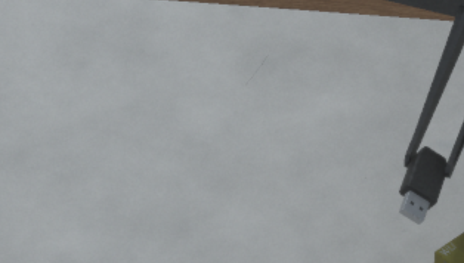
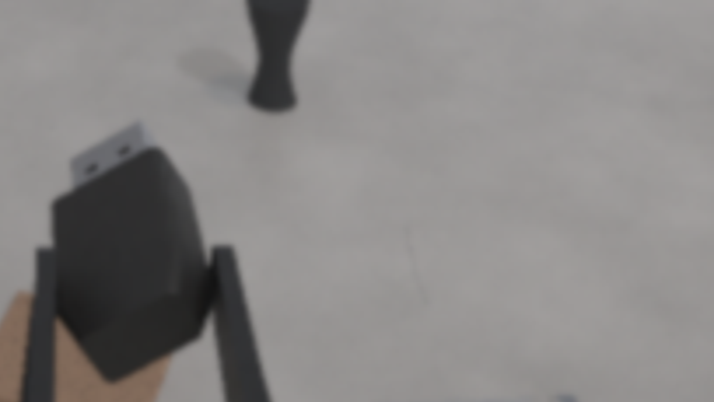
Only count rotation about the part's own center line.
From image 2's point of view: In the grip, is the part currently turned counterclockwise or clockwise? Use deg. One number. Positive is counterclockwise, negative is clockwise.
31

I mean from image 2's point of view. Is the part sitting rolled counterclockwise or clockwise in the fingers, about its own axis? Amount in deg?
Counterclockwise, 31°

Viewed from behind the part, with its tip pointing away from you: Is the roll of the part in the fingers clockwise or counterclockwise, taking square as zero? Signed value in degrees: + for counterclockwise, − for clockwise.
31

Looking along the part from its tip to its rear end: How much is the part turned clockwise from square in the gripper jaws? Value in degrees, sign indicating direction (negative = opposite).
31
